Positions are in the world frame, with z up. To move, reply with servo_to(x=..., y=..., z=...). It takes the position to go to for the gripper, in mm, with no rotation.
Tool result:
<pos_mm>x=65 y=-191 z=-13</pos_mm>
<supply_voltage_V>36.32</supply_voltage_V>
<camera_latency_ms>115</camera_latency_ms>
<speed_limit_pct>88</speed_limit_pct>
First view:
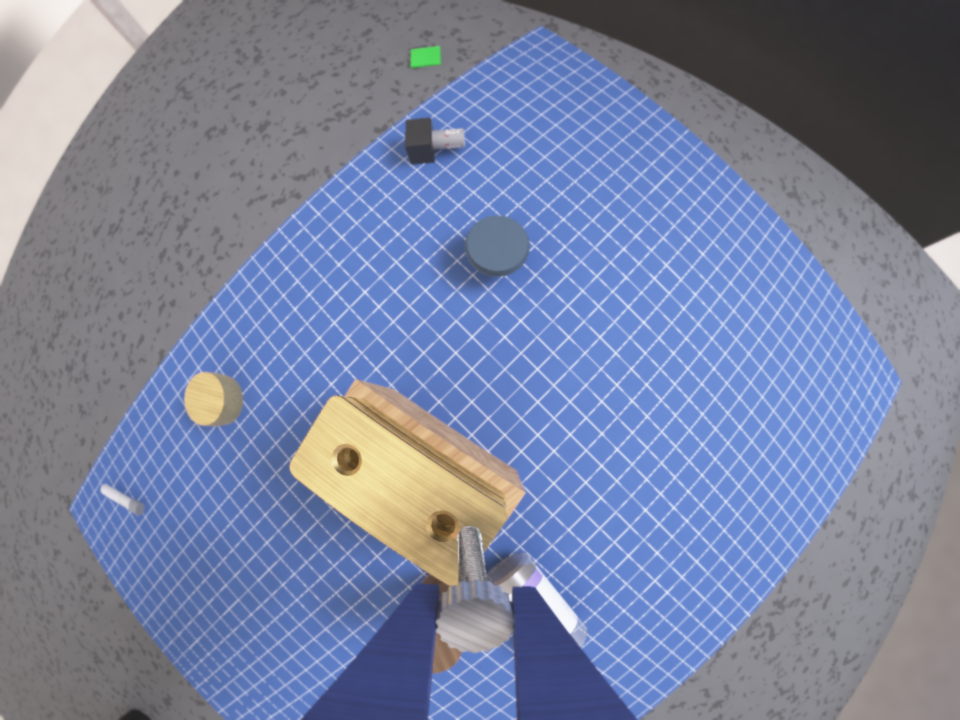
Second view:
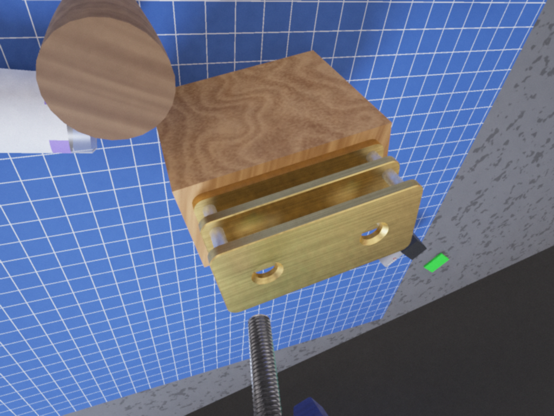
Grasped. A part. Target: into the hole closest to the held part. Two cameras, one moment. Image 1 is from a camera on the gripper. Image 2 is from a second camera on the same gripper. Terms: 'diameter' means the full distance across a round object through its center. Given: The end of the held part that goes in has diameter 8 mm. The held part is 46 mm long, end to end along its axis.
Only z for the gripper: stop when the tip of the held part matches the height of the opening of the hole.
servo_to(x=65, y=-191, z=-26)

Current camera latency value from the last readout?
115 ms
